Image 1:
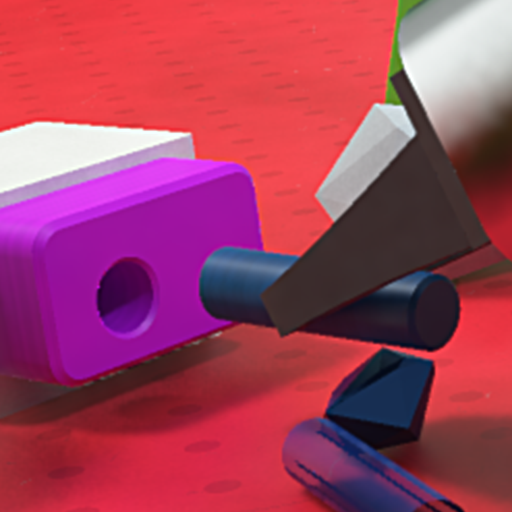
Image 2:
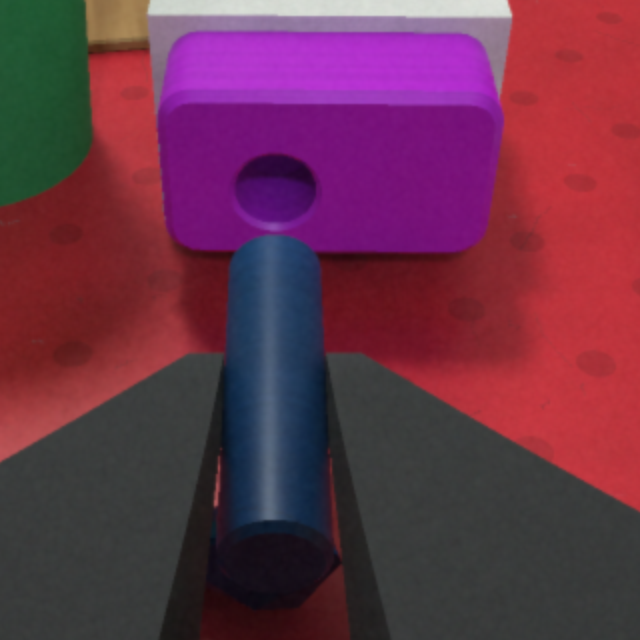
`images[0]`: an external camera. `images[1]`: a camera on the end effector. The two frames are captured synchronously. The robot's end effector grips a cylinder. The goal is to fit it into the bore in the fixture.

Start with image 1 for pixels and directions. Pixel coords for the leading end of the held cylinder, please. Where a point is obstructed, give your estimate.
(222, 283)
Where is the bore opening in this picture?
(128, 297)
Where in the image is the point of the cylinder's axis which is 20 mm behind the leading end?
(310, 295)
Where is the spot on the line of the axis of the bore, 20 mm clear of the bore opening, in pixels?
(208, 308)
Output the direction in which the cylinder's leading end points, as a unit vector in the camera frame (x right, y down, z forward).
[-0.78, -0.11, 0.61]
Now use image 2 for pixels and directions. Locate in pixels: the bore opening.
(275, 193)
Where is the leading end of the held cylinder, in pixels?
(274, 267)
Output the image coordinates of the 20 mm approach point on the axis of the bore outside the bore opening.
(272, 276)
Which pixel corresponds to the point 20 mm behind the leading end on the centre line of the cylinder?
(274, 373)
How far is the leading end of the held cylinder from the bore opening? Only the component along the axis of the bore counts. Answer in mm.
24.0 mm
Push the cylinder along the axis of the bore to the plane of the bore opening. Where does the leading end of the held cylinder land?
(277, 166)
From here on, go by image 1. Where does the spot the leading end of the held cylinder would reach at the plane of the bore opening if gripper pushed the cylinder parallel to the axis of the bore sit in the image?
(125, 270)
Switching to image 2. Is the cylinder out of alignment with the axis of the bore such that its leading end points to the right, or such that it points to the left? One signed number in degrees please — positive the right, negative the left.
-1
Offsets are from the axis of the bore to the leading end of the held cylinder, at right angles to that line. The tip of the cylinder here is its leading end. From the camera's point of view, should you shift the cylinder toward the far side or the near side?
The far side
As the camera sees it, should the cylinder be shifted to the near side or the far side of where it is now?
the far side
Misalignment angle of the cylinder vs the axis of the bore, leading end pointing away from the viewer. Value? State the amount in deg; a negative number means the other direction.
-1
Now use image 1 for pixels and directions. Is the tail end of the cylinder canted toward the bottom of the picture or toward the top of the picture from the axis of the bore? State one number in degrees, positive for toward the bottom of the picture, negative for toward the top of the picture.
0
